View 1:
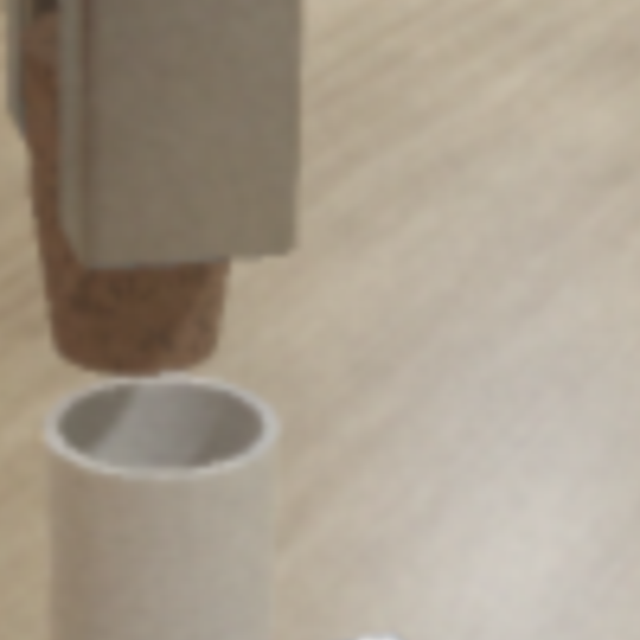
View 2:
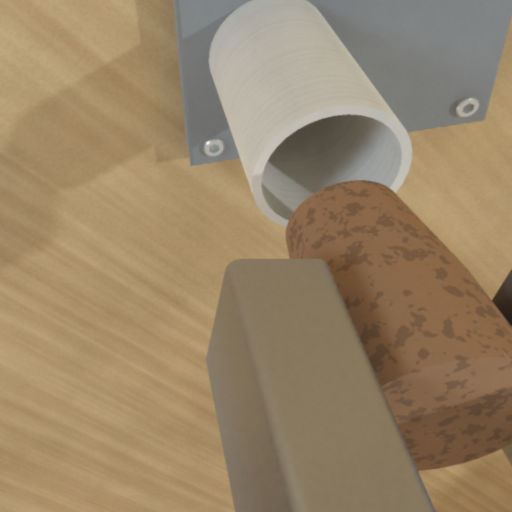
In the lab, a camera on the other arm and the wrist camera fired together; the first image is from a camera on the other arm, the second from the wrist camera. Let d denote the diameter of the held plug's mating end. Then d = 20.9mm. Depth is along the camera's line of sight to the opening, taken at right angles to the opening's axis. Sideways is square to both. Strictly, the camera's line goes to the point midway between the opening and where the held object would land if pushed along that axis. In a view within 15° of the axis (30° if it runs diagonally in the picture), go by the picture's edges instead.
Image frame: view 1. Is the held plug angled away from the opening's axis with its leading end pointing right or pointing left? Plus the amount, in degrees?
Left, 0.2°
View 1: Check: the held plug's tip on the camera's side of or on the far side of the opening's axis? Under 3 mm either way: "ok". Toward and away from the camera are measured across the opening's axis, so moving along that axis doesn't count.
ok
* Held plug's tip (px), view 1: (135, 340)
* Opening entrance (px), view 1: (160, 424)
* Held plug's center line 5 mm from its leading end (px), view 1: (135, 296)
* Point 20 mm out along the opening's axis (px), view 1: (161, 245)
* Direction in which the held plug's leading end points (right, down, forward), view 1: [0.00, 0.84, 0.55]
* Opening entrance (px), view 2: (330, 173)
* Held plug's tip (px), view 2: (342, 225)
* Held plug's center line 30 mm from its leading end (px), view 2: (433, 398)
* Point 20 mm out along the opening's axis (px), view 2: (375, 262)
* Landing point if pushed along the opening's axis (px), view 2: (323, 186)
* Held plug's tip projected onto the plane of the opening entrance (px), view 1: (136, 425)
